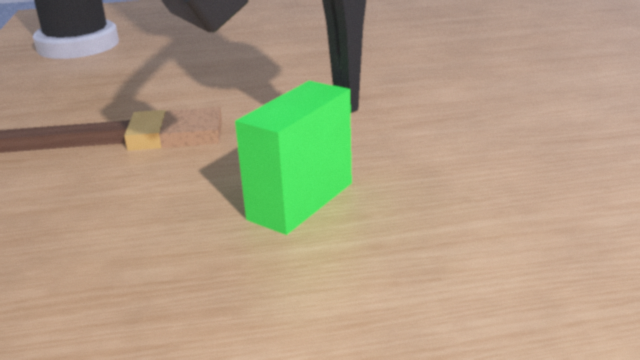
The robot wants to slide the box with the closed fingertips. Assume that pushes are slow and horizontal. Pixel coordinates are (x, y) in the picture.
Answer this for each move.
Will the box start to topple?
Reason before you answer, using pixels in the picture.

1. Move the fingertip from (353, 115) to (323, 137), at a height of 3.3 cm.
Center of mass: (298, 154)
The push is 3.3 cm up, and the edge of the base is 3.7 cm past the center of mass.
Tipping takes table friction over about 1.1, and most tables have less.
Answer: No.
